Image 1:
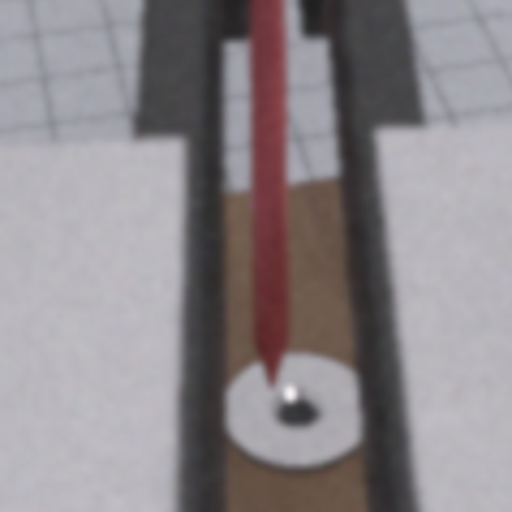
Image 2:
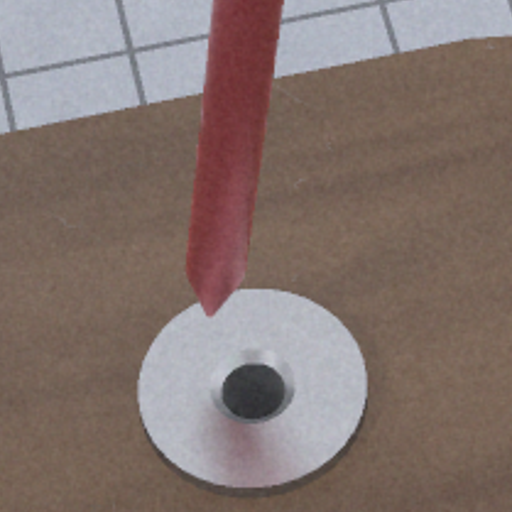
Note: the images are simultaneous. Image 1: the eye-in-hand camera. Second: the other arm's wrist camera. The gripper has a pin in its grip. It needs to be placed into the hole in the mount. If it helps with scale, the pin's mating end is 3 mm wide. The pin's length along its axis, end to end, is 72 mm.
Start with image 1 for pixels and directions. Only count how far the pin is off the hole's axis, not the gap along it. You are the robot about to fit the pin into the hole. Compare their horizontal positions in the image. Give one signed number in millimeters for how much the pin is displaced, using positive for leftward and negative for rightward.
+2 mm

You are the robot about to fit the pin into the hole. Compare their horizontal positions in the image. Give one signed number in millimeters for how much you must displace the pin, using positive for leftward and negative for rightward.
-2 mm

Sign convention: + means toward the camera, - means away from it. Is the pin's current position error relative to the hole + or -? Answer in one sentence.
The error is +.

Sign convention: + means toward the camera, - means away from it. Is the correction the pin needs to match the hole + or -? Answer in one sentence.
The correction is -.

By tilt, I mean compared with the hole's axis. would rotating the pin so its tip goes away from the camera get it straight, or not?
yes

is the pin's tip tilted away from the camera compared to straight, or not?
no
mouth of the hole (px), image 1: (297, 407)
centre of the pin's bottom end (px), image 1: (272, 387)
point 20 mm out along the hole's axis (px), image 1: (294, 216)
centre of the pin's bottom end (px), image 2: (209, 314)
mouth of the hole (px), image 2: (252, 385)
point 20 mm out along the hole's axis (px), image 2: (226, 173)
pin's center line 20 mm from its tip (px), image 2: (237, 89)
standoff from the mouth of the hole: 4 mm
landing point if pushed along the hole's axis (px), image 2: (215, 353)
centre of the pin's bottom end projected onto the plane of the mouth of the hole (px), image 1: (273, 426)

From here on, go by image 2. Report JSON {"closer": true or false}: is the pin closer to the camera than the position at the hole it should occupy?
{"closer": false}

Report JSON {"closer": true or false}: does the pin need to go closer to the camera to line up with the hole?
{"closer": true}

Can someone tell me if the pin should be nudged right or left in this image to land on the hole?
It should be nudged right.

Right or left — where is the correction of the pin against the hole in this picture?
Right
